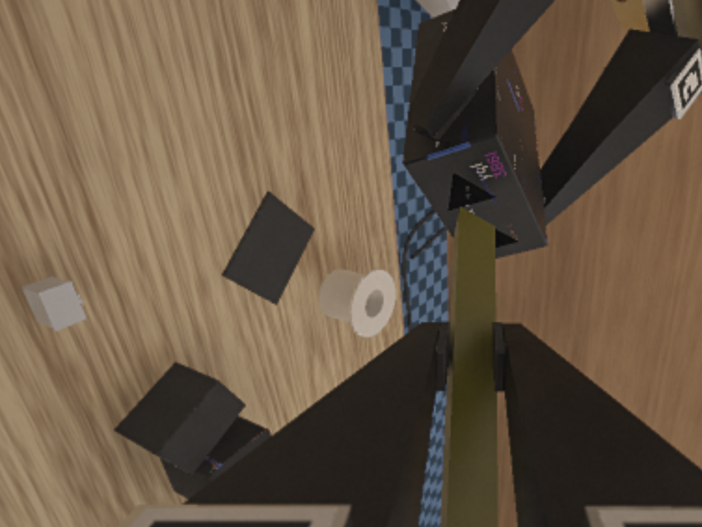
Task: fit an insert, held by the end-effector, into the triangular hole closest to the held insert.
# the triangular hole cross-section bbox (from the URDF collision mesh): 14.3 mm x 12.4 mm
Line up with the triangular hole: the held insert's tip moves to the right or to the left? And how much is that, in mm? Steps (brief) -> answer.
Tip at [469, 223], triangular hole at [466, 194]
Gap along the axis ≈ 8.7 mm
Pushed straight in, it lands at [469, 198]
Its miss has a component of 3.8 px to the right
Scale that way ≈ 3.77 px/mm
Offset = 3.8 / 3.77 = 1.0 mm
So: 1.0 mm left
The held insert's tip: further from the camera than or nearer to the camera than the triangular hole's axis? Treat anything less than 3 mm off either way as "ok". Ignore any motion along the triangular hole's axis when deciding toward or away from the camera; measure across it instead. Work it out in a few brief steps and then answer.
Tip at [469, 223], triangular hole at [466, 194]
Gap along the axis ≈ 8.7 mm
Pushed straight in, it lands at [469, 198]
Its miss has a component of 4.7 px further from the camera
Scale that way ≈ 2.7 px/mm
Offset = 4.7 / 2.7 = 1.7 mm
So: ok
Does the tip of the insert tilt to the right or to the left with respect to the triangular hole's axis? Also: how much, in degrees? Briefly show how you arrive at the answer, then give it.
Tip at [469, 223]
50 mm back along its center line: [464, 408]
If it were straight, that would be at [468, 408]
The difference has a component of 3.6 px to the left
At about 4.94 px/mm, that's 3.6 / 4.94 = 0.7 mm
Its rear end leans asin(0.7 / 50) = 1° that way, so its tip points to the right
So: 1° right
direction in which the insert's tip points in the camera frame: [0.00, -0.82, 0.57]
